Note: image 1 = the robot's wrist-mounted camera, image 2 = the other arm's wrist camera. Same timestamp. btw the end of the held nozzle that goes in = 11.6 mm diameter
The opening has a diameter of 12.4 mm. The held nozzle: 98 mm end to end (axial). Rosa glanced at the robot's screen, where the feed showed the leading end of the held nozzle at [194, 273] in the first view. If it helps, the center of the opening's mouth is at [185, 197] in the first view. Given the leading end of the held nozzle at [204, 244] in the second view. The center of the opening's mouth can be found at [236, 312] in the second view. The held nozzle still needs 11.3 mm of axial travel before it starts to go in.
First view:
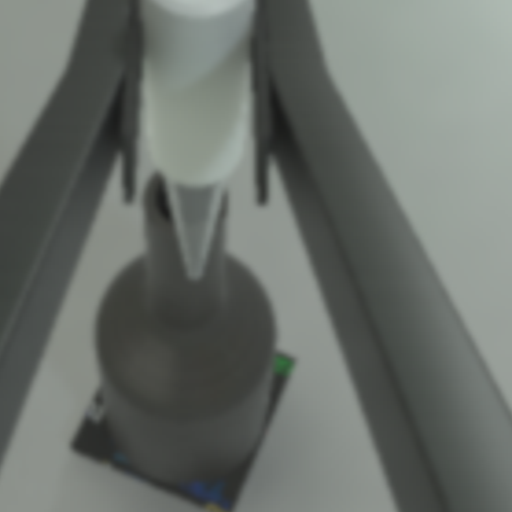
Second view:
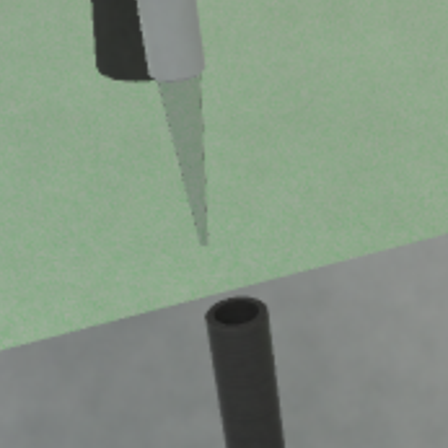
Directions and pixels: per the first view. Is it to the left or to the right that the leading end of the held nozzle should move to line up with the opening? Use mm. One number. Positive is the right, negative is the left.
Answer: -1.8
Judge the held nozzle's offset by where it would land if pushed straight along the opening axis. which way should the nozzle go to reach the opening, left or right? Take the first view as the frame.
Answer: left
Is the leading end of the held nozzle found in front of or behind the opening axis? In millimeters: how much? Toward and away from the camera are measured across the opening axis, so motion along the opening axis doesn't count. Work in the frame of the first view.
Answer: in front, 20.8 mm
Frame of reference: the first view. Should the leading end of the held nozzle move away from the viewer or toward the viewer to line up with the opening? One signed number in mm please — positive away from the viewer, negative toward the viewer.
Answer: 20.8
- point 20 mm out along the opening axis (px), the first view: [185, 150]
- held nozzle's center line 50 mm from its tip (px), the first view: [196, 145]
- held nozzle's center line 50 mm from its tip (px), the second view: [177, 72]
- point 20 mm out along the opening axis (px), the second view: [227, 247]
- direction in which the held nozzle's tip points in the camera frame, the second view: [0.11, 0.83, 0.54]
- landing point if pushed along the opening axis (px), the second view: [209, 279]
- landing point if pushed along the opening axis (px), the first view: [194, 297]
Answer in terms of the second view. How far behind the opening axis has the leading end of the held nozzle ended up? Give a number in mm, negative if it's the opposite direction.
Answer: 20.0
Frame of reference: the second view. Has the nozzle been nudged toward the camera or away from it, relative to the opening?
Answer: Away from it
